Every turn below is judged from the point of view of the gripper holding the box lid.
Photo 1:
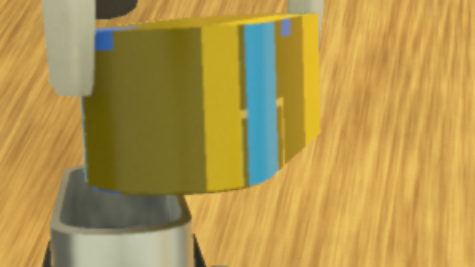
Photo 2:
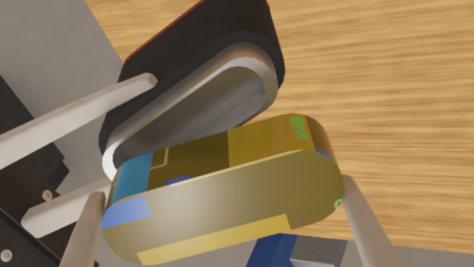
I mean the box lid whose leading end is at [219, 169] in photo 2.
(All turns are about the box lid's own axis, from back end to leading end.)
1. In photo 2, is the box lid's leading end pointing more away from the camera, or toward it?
Away
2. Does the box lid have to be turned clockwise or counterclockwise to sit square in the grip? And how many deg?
15° clockwise
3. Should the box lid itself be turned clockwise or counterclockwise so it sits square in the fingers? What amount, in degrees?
15° clockwise
